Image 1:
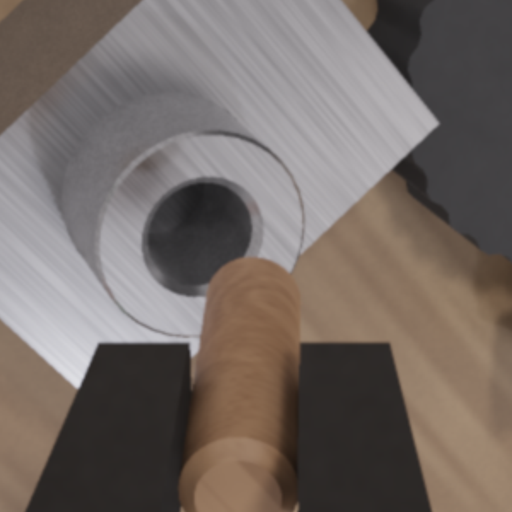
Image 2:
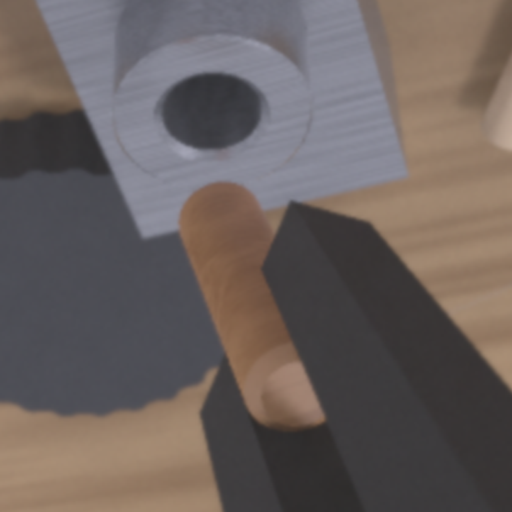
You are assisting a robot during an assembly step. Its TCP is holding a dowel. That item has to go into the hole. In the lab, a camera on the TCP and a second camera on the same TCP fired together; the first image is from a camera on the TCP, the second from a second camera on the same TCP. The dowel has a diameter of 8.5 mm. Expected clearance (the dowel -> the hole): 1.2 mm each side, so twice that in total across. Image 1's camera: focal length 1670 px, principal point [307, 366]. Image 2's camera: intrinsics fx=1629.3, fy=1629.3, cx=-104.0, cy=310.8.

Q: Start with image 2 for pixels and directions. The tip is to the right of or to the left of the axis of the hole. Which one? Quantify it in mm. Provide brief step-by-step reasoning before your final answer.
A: Tip at [218, 215], hole at [211, 117]
Gap along the axis ≈ 16.0 mm
Pushed straight in, it lands at [215, 116]
Its miss has a component of 4.3 px right
Scale that way ≈ 9.33 px/mm
Offset = 4.3 / 9.33 = 0.5 mm
Final answer: 0.5 mm right

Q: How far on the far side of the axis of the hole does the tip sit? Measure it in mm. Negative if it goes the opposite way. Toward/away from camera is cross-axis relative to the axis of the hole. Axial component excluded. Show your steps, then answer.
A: Image 2: tip at [218, 215], hole at [211, 117]
Image 1: tip at [253, 296], hole at [203, 237]
Let g be the gap along the axis, d the offset away from image 2's camera, and s the offset to the right in image 2
s ≈ 0.5 mm
In image 2 it looks 10.0 mm out along the axis: 0.63 g + 0.77 d = 10.0
In image 1 it looks -0.1 mm across the axis (right is positive): 0.97 d + 0.23 s = -0.1
Solving: g = 16.1 mm, d = -0.2 mm
Final answer: -0.2

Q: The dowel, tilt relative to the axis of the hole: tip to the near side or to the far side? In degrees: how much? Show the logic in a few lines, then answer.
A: If it were straight, the dowel would be seen about 43° from end-on
It's seen about 25° from end-on
Its rear end leans 43 - 25 = 18° to the near side, so its tip points to the far side
Final answer: 18 degrees to the far side

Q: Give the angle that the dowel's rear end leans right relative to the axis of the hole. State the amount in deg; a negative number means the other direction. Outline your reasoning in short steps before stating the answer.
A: Tip at [218, 215]
30 mm back along its center line: [279, 352]
If it were straight, that would be at [223, 442]
The difference has a component of 57.1 px right
At about 11.64 px/mm, that's 57.1 / 11.64 = 4.9 mm
Its rear end leans asin(4.9 / 30) = 9° that way, so its tip points left
Final answer: 9

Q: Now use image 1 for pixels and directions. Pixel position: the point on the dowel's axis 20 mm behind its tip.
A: [246, 392]

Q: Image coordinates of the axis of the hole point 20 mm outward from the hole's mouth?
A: [272, 315]

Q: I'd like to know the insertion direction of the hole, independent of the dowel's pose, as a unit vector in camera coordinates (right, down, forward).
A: [-0.36, -0.41, 0.84]

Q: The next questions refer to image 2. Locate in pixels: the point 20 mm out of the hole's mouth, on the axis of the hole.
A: [214, 244]

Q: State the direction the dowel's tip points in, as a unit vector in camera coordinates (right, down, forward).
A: [0.00, -0.44, 0.90]

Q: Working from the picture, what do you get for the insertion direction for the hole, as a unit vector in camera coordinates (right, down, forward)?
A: [0.12, -0.72, 0.69]

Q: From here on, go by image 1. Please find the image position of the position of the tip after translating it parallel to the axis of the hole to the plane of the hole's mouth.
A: [199, 235]
